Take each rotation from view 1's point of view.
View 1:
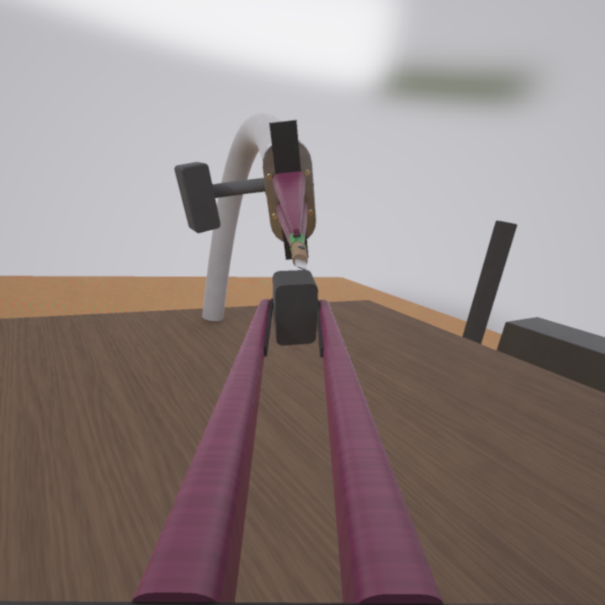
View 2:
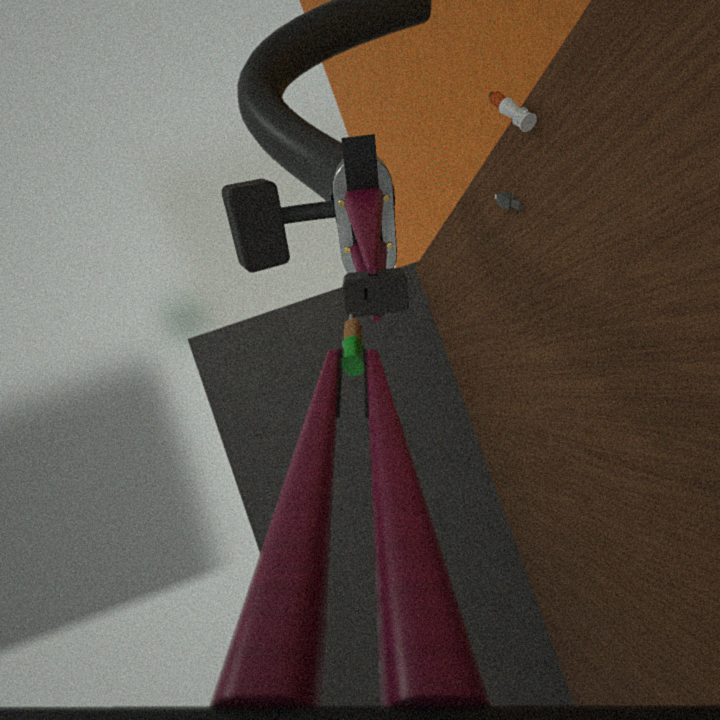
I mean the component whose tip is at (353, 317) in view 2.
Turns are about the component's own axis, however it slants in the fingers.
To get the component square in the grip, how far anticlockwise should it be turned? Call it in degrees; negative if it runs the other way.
+25

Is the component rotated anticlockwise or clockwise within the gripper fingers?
Clockwise

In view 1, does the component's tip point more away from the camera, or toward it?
Toward
